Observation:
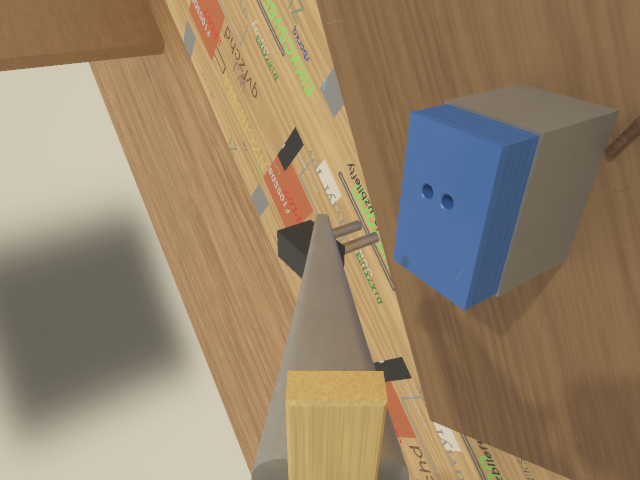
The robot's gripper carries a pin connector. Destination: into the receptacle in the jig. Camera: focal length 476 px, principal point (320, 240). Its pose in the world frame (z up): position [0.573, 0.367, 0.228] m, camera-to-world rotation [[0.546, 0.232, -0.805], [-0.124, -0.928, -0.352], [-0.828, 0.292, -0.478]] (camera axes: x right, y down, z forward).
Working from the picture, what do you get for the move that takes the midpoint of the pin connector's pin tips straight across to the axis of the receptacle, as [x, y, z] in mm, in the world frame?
[13.1, 10.0, 0.0]
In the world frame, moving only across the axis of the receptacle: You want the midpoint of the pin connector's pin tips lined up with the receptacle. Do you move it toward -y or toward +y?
+y
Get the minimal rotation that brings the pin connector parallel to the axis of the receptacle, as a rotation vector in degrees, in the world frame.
[0, 0, 0]
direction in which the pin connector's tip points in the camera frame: [0.83, -0.29, 0.48]
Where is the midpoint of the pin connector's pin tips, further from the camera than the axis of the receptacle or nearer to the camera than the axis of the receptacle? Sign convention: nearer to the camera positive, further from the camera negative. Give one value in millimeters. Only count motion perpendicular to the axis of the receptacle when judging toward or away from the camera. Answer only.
-16.1
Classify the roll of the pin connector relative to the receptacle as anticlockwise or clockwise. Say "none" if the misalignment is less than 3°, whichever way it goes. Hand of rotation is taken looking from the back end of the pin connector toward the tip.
none
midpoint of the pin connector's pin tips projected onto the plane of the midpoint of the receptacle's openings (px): (416, 213)
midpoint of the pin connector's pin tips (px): (367, 230)
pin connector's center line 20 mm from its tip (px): (330, 244)
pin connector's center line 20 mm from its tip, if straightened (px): (330, 244)
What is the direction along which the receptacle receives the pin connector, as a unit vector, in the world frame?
[0.00, 0.00, -1.00]
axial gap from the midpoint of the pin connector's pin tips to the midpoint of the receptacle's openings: 29.9 mm
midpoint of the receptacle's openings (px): (436, 197)
